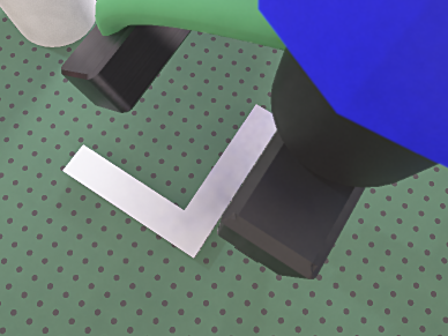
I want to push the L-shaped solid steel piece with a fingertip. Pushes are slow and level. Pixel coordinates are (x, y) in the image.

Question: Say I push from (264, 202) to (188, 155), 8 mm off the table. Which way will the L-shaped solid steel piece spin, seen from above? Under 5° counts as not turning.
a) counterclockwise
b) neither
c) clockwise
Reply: a

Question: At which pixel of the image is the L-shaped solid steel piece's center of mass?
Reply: (183, 184)

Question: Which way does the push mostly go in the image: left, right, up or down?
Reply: left
